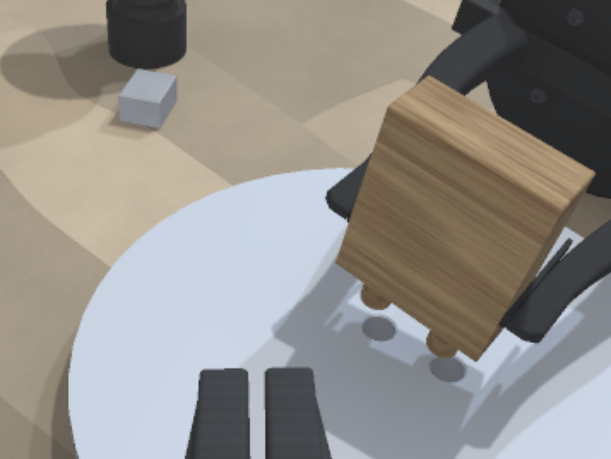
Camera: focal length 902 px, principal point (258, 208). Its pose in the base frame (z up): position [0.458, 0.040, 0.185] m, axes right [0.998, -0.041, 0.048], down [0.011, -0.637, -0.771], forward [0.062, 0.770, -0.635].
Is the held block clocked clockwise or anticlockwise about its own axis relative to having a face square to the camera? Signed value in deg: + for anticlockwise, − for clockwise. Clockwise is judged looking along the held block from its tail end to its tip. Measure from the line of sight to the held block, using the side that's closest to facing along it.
-14
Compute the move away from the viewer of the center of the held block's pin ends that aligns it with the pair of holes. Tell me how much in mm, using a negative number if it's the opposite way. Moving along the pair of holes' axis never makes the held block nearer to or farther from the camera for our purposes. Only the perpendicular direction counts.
-2.9
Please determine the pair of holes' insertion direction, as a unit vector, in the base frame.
[0.00, 0.00, -1.00]
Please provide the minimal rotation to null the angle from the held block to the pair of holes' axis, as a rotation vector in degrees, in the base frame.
[-6, -6, 0]
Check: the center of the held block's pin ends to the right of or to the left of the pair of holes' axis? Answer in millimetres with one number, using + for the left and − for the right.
2.7
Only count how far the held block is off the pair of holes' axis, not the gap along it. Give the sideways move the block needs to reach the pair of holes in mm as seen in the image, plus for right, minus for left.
+2.7 mm
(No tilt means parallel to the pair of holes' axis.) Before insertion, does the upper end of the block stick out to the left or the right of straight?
right
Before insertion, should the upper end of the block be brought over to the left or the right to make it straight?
left
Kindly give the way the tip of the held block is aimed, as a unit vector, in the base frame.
[-0.11, 0.10, -0.99]
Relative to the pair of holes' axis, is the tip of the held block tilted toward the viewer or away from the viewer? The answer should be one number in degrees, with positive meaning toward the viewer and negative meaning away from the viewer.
-4
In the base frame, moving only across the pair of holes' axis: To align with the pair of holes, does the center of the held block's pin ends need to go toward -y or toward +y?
-y
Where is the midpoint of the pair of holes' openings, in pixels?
(412, 347)
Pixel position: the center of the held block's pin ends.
(407, 322)
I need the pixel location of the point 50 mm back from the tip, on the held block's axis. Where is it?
(471, 181)
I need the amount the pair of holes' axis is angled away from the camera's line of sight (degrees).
43°
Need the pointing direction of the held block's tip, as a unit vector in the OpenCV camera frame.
[-0.16, 0.70, 0.70]
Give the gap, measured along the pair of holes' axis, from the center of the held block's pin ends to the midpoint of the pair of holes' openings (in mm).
5.3 mm
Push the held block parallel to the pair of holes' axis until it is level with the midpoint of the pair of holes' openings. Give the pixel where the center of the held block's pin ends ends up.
(404, 336)
